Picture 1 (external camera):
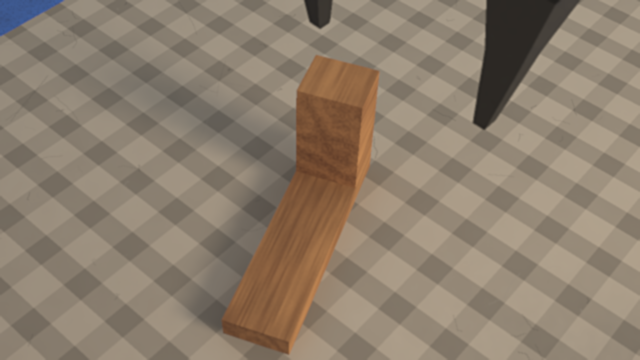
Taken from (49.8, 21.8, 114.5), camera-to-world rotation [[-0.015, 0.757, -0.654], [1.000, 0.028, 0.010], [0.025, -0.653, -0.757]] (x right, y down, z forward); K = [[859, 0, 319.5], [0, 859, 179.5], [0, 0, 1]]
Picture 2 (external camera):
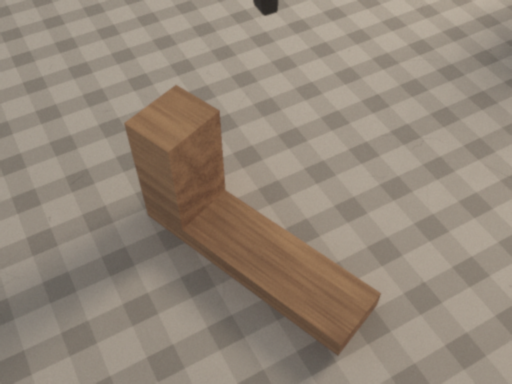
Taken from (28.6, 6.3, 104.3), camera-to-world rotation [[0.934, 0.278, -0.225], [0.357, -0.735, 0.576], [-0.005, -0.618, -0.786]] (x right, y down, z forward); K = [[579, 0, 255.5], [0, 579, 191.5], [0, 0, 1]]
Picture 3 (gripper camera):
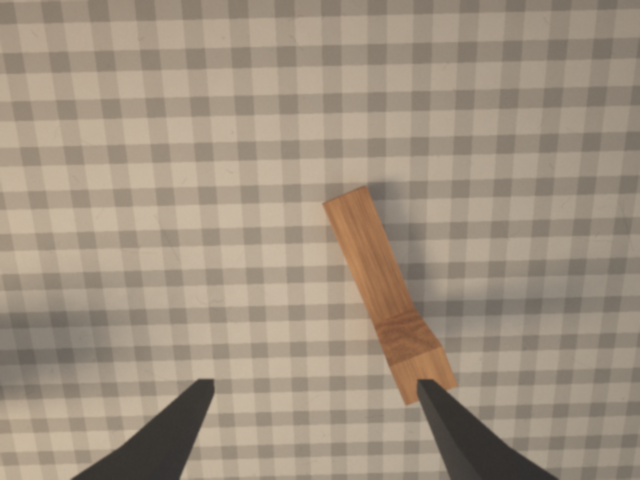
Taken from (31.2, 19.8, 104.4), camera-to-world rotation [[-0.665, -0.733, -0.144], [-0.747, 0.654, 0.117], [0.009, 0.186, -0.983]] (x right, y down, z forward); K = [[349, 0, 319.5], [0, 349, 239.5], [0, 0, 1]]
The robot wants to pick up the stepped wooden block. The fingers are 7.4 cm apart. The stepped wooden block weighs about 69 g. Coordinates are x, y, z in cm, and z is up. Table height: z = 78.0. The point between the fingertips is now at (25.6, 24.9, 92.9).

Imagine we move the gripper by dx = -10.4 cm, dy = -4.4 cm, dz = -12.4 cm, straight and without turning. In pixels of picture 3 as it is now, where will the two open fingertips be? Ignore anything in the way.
(403, 344) and (502, 344)

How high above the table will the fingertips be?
2.4 cm

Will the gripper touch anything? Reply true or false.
true

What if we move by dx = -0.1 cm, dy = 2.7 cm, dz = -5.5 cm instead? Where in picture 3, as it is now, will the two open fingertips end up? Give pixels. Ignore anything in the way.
(209, 354) and (348, 354)

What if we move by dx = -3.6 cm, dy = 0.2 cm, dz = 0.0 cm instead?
(277, 451) and (471, 451)
